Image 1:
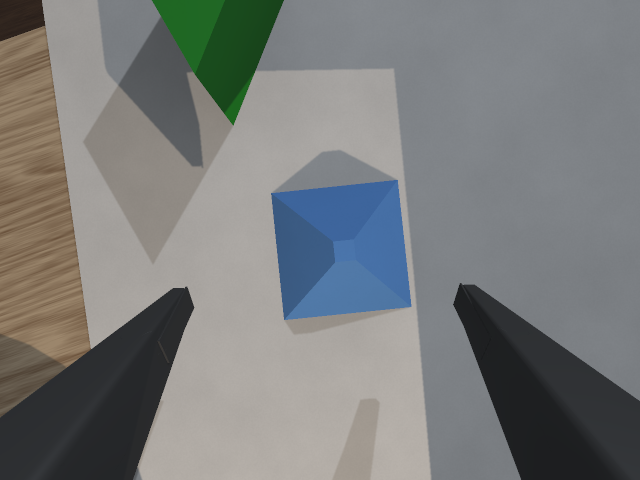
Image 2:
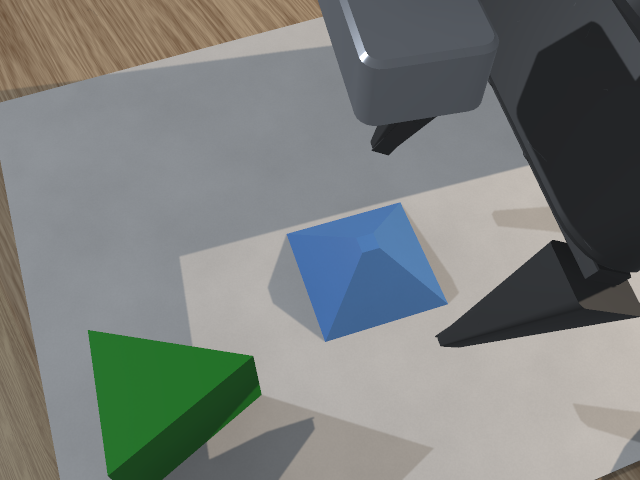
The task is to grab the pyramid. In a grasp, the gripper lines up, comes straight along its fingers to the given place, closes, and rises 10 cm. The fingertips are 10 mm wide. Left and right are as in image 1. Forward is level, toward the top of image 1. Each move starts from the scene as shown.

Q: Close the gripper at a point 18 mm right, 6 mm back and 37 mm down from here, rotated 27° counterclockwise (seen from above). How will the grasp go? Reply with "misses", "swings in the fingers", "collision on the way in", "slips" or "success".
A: collision on the way in

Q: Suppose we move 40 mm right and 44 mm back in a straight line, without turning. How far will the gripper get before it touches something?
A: All the way

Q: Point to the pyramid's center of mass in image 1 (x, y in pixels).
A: [341, 250]
